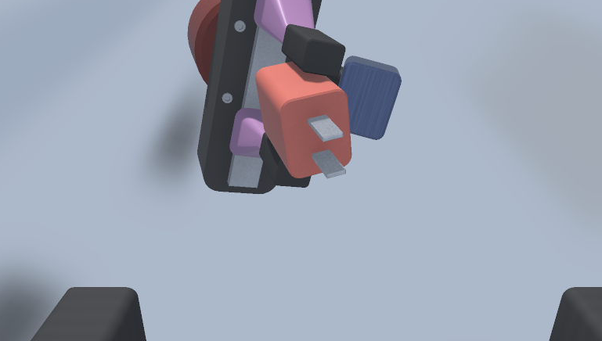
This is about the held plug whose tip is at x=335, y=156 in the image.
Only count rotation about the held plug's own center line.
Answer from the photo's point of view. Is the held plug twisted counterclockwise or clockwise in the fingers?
Counterclockwise
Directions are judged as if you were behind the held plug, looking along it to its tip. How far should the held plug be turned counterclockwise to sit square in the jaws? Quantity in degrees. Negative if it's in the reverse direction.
21
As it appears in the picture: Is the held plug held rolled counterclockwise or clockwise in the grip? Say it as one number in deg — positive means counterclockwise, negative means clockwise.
21
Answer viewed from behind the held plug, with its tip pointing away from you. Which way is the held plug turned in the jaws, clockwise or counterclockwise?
Clockwise
